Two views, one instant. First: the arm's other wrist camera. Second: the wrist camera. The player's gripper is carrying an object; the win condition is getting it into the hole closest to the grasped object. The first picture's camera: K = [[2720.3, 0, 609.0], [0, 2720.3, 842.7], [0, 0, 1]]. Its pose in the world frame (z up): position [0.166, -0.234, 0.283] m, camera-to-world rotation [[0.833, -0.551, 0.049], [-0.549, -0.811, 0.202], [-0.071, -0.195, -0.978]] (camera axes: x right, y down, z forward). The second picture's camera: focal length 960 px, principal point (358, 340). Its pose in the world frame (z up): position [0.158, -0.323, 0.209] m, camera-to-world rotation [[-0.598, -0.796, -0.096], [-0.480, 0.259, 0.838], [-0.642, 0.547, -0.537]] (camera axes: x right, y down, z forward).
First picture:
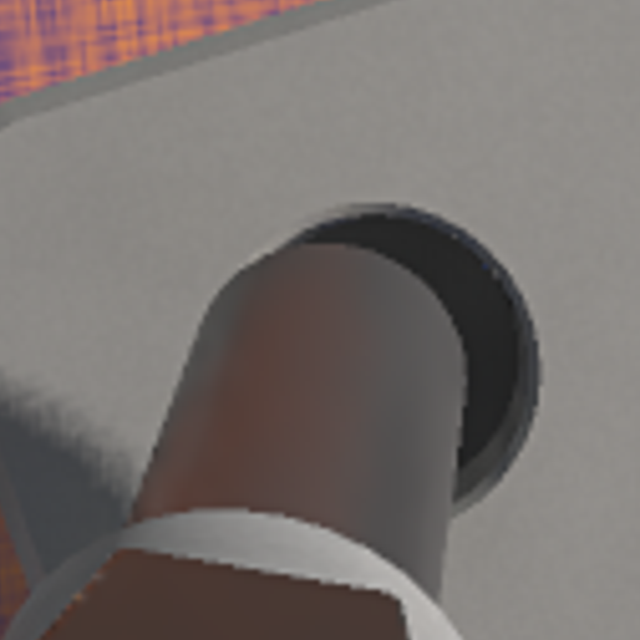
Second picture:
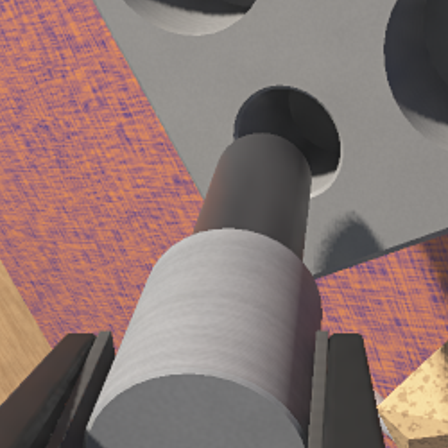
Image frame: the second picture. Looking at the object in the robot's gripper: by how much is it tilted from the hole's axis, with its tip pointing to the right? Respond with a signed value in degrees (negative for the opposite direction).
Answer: -19

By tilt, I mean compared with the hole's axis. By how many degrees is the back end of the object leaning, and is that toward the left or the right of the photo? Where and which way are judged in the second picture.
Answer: 19°, toward the right.

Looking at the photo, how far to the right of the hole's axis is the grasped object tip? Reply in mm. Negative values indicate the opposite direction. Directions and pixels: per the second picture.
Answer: 0.2

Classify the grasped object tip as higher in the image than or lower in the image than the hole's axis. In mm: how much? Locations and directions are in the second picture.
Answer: Lower, 3.0 mm

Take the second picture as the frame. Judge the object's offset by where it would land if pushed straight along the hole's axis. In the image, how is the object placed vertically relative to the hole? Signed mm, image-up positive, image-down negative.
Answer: -3.0 mm
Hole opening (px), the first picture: (375, 371)
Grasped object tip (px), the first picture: (329, 375)
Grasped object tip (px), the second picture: (263, 179)
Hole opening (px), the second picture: (287, 144)
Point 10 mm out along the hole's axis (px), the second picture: (269, 159)
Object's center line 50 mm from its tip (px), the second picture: (237, 291)
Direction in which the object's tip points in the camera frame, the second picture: [0.00, -0.51, 0.86]
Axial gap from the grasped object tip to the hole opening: 13.8 mm
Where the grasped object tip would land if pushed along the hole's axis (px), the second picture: (288, 157)
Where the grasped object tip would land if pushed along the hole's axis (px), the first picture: (337, 367)

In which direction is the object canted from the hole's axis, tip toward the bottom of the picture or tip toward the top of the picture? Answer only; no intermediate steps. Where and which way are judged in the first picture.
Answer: Up

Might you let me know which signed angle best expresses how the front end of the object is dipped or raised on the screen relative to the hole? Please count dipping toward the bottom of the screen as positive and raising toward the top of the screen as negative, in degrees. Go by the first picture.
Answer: -18°
